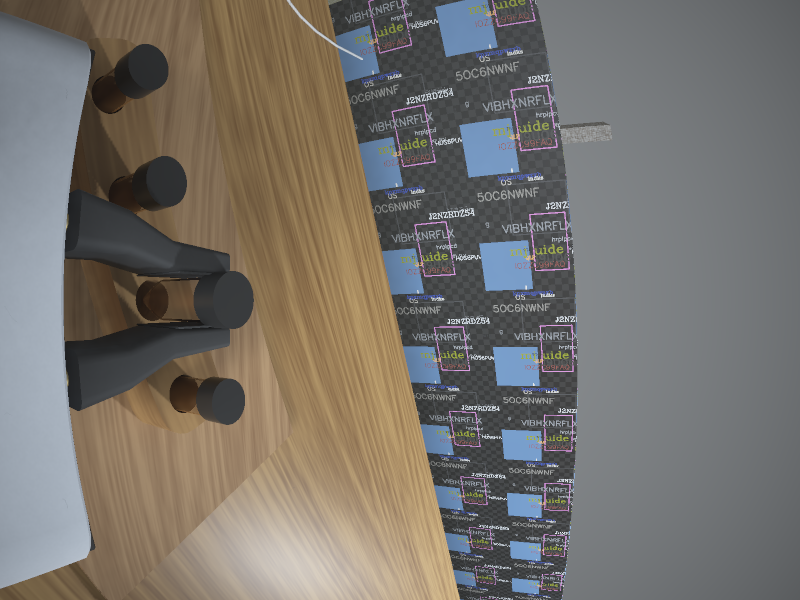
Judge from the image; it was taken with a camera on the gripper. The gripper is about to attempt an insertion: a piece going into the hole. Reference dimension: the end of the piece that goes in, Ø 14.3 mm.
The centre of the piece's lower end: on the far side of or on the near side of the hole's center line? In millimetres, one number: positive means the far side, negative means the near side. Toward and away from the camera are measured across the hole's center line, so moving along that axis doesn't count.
-4.3

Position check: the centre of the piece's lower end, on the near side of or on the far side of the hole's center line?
Near side

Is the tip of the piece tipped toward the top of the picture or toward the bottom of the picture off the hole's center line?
Up

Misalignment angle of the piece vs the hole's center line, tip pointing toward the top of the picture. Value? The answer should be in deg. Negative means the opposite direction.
2

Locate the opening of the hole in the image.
(152, 300)

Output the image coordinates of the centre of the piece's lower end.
(146, 300)

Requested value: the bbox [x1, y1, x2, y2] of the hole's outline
[135, 279, 168, 321]

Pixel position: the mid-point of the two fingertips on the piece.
(205, 299)

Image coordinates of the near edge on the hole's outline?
(135, 301)

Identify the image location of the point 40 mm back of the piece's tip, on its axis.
(215, 300)

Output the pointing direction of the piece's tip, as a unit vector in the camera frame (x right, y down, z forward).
[-0.91, 0.00, 0.42]

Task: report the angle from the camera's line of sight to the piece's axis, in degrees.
33°

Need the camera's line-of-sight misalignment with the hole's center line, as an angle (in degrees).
34°

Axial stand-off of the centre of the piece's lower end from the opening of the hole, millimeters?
2.6 mm

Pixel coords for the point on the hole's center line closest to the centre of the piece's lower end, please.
(156, 299)

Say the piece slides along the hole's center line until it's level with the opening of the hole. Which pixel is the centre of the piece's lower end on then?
(143, 300)

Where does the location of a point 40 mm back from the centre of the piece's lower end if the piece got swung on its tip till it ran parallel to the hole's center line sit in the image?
(215, 296)
